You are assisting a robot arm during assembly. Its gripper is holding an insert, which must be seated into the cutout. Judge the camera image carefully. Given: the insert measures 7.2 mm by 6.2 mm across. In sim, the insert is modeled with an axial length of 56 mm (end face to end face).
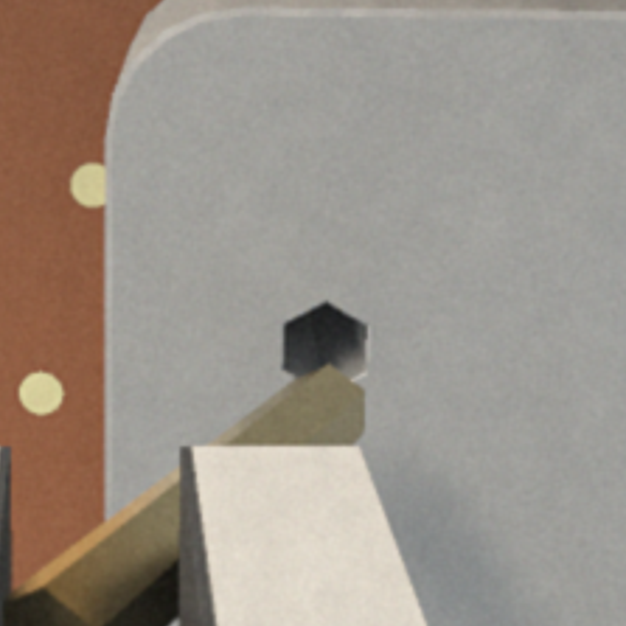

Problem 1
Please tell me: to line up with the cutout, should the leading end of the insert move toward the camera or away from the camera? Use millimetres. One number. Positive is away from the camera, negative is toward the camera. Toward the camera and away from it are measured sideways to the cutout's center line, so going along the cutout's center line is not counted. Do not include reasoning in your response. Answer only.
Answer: -2.1

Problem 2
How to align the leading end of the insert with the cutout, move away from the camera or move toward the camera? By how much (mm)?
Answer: 2.1 mm toward

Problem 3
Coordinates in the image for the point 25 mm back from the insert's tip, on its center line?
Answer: (232, 489)

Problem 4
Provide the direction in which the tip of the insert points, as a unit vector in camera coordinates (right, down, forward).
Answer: [0.39, -0.02, 0.92]

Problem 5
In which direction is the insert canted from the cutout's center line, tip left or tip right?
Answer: Right

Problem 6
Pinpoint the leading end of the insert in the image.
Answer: (327, 407)

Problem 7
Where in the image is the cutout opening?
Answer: (325, 348)

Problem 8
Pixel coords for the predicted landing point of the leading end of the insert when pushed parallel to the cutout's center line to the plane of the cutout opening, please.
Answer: (321, 372)

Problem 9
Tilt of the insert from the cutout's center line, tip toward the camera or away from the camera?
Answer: Away

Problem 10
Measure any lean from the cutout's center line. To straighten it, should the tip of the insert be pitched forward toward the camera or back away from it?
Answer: The tip should be pitched forward toward the camera.

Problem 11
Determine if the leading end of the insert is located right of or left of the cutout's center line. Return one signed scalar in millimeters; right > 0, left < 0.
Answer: -0.7

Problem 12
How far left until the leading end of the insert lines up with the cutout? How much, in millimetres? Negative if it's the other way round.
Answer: -0.7
